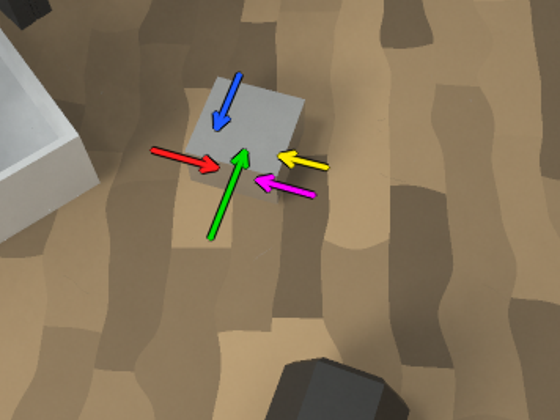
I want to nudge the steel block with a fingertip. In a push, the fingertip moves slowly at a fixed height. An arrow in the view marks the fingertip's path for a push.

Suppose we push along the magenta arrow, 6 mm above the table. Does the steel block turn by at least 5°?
Yes
